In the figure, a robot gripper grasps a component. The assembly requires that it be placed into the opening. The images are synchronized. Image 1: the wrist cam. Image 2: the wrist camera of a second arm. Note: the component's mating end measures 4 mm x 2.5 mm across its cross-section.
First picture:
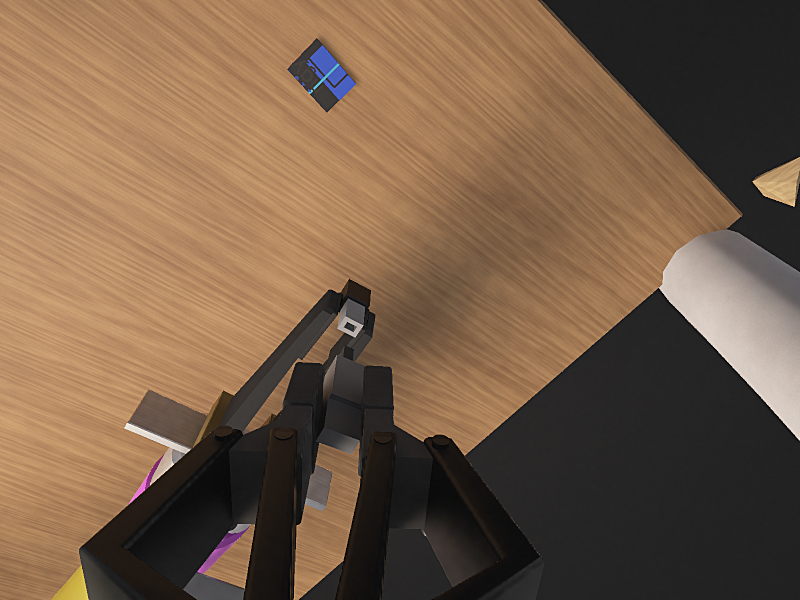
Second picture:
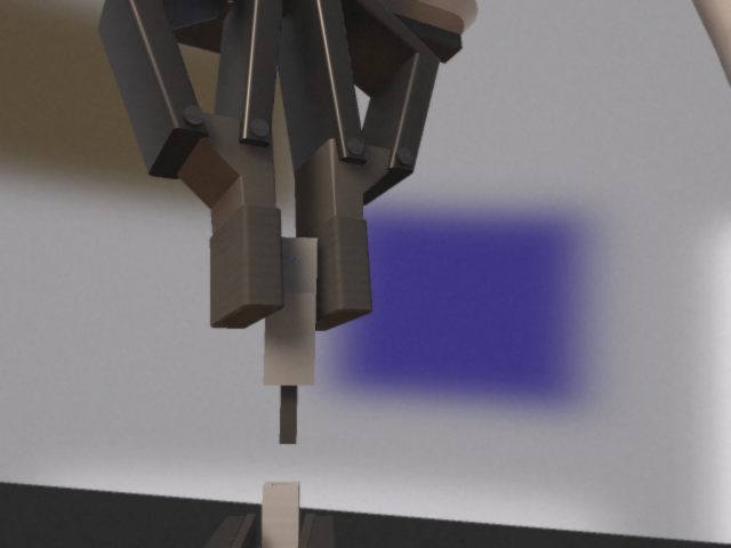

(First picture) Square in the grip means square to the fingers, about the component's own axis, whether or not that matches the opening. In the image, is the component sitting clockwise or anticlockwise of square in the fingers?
clockwise
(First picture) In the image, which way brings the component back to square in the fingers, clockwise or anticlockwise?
anticlockwise
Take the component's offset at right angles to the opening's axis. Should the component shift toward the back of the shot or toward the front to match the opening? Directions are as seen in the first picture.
Toward the front
